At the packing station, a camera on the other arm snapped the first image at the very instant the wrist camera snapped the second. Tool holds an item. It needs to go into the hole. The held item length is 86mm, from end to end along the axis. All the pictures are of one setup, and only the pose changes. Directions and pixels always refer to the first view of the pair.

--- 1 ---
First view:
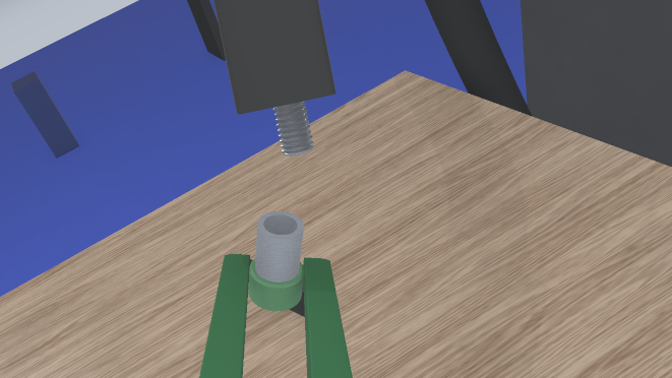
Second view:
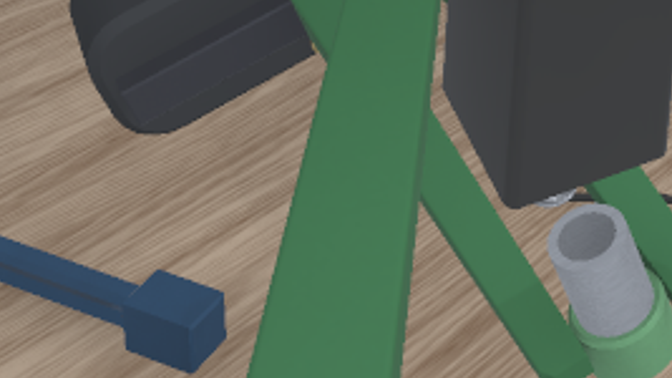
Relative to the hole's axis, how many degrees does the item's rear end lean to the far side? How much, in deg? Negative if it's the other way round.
+14
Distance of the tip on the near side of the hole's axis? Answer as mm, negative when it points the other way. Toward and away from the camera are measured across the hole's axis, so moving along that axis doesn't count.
-6.1
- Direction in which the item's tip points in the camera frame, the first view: [0.22, 0.89, 0.40]

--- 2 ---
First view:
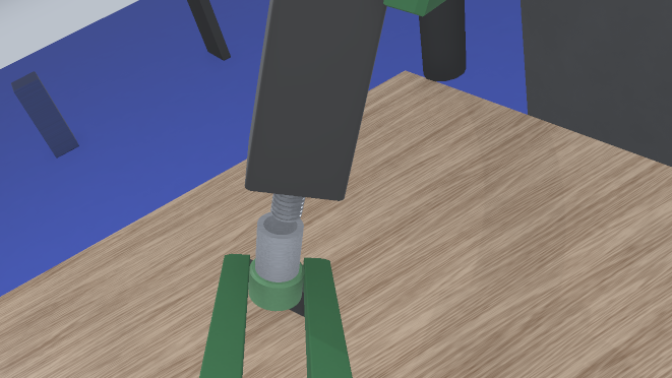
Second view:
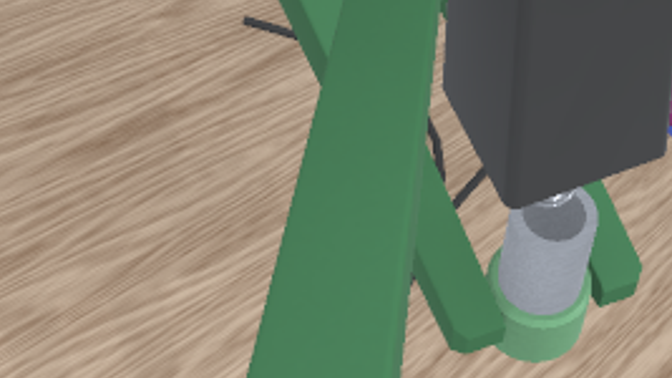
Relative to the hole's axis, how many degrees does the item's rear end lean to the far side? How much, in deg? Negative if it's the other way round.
-2
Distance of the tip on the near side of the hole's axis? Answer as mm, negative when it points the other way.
+1.5
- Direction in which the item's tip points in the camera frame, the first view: [-0.12, 0.74, 0.66]

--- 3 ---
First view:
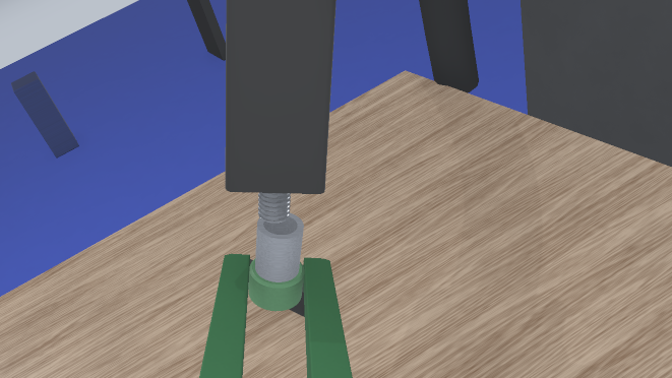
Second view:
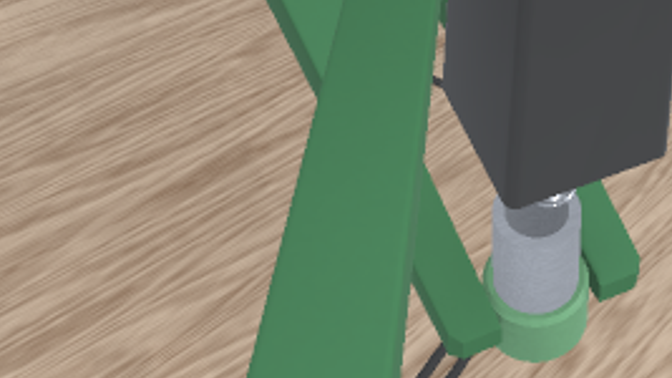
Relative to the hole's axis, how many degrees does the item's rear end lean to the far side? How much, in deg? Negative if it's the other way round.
+1
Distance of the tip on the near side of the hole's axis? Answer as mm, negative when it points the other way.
+0.9
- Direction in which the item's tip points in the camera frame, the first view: [-0.01, 0.79, 0.62]

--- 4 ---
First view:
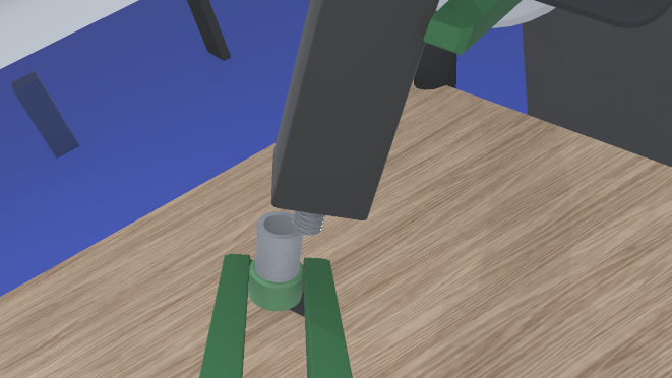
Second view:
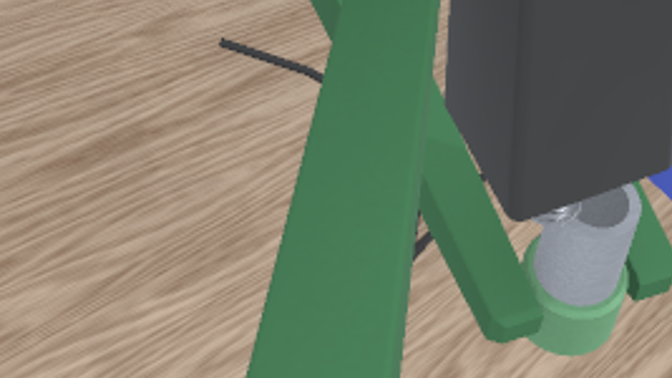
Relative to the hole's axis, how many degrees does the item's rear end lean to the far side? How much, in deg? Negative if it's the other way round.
-5
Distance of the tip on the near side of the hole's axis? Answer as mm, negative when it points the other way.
+0.4
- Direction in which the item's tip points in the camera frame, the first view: [-0.16, 0.70, 0.69]

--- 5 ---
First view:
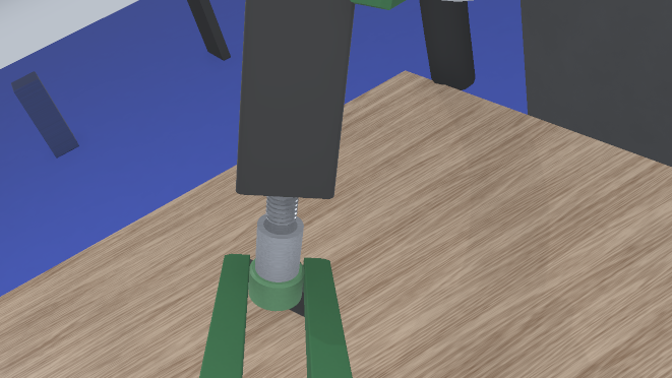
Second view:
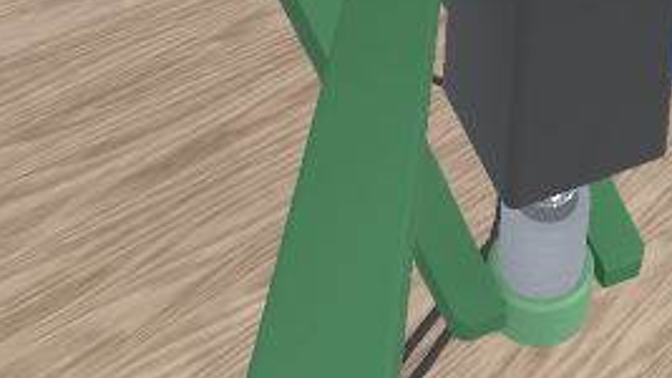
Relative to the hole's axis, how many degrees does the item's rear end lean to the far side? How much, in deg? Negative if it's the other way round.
0
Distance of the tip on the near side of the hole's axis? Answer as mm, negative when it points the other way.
0.0
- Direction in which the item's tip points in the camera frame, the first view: [-0.04, 0.77, 0.63]

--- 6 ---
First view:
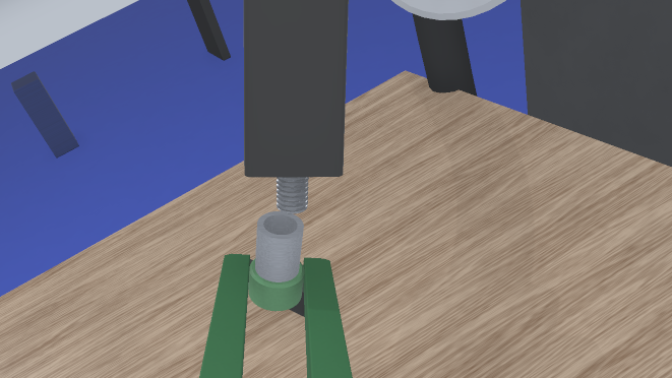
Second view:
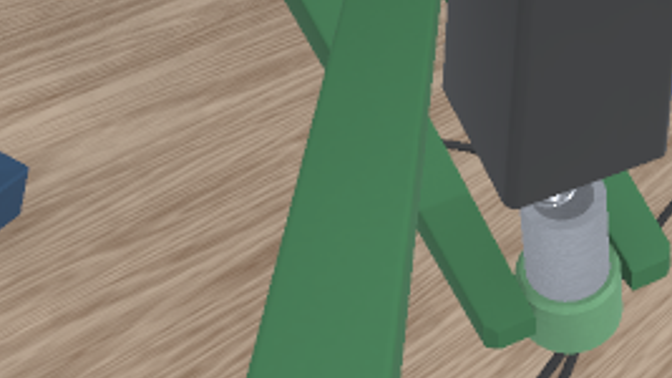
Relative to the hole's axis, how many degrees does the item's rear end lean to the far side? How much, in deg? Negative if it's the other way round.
+7
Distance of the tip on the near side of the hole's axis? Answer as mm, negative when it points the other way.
-1.4
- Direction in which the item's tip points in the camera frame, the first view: [0.02, 0.84, 0.54]
